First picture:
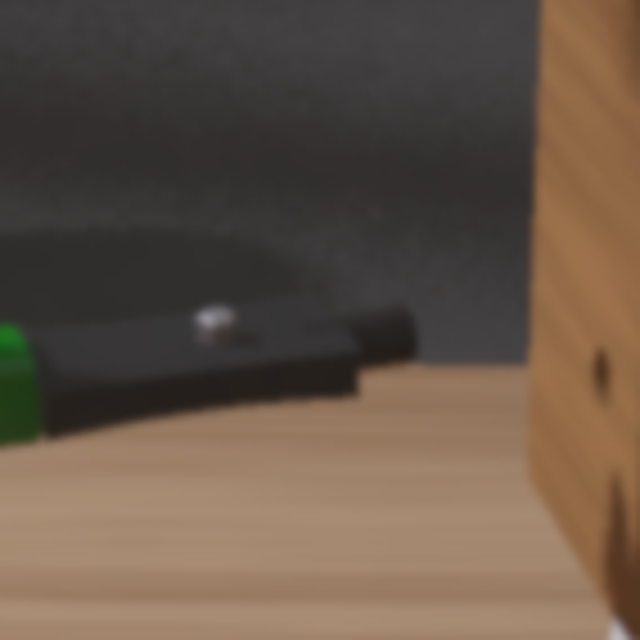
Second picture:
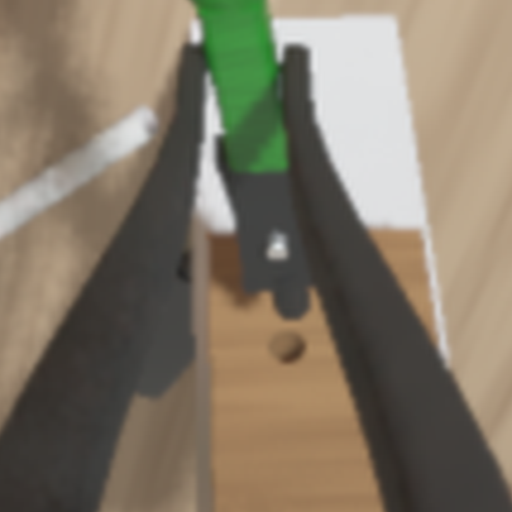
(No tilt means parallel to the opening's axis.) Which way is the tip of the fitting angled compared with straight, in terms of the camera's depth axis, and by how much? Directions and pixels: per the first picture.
Away from the camera, 7°

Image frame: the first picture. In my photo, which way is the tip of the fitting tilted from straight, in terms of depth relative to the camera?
Away from the camera

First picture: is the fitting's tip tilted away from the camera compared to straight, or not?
yes

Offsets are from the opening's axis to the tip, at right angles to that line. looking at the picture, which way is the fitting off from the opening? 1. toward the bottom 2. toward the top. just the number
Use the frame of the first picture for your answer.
2

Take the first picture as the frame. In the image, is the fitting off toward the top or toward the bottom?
Top

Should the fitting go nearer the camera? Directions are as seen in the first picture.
No

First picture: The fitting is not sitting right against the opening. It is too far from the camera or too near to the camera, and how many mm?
Too near to the camera, by 2.0 mm.

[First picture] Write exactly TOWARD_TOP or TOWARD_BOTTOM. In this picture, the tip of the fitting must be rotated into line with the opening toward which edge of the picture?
TOWARD_BOTTOM

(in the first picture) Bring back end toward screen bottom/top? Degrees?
Toward screen top, 3°
